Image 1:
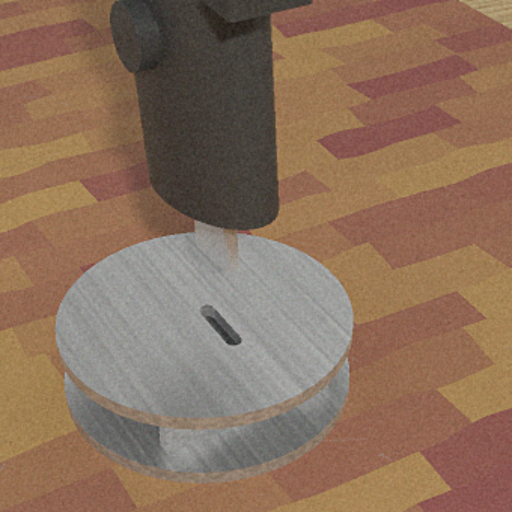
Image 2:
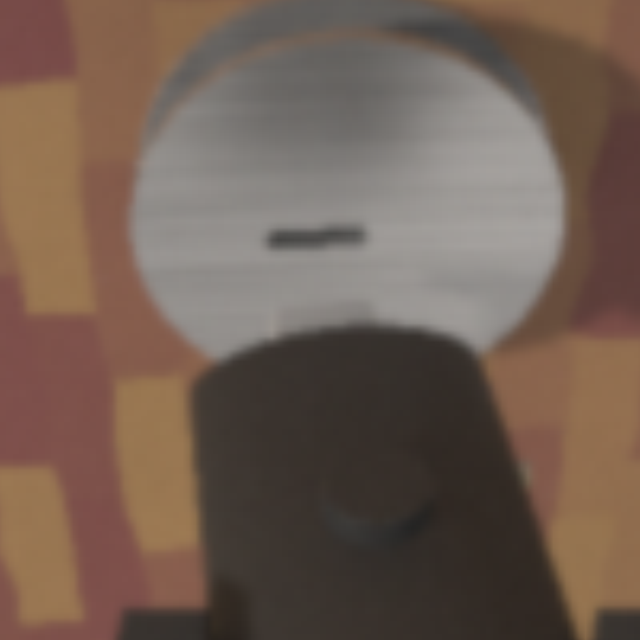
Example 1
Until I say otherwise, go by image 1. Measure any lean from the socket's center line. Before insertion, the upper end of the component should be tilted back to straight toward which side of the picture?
Right

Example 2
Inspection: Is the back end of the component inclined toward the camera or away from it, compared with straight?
The back end is inclined 5° away from the camera.
